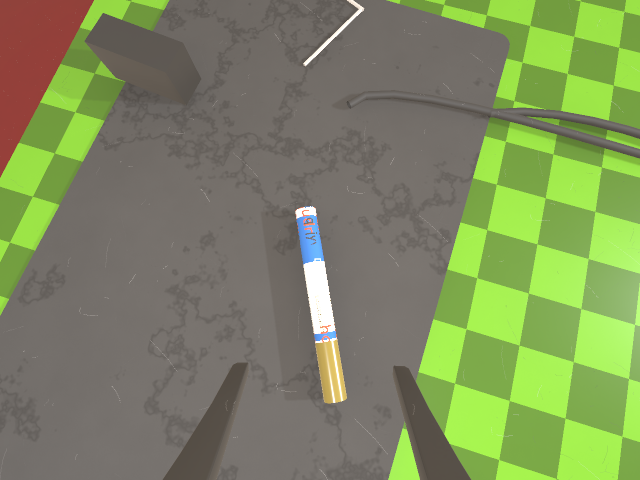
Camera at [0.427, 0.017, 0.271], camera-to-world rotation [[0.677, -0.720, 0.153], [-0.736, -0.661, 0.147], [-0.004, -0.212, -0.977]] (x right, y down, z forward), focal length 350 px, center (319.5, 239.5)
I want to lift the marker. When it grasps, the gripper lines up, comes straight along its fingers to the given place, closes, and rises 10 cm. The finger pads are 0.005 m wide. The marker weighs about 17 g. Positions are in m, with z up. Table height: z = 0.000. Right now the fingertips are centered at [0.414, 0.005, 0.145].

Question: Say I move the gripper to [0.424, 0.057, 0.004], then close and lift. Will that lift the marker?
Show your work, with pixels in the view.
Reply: Open fingertips: [247, 281] and [312, 283]
Their height above the table: 0.004 m
Way in: a finger hits the marker at [316, 293].
Answer: No
